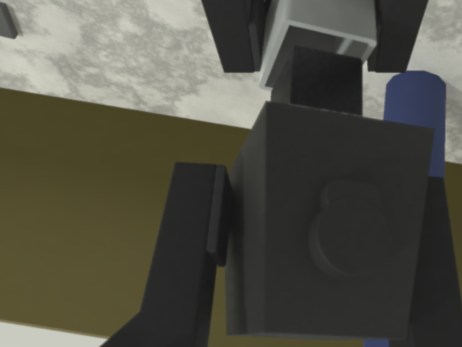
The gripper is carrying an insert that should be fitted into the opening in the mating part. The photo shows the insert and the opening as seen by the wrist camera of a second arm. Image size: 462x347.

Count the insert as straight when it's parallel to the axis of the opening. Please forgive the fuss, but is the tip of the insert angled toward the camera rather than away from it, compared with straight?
Yes

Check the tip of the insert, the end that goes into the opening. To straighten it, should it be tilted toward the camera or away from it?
Away from it

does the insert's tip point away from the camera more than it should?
no

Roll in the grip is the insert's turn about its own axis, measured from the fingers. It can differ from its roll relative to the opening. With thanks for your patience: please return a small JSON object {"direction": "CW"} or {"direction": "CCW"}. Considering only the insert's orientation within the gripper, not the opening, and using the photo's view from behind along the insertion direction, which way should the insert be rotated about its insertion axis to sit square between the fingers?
{"direction": "CCW"}

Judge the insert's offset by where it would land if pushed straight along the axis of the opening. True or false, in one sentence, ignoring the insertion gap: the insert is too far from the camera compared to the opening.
False, it is not too far from the camera.

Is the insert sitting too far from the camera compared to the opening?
No

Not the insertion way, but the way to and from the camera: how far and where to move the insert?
1.1 mm farther from the camera
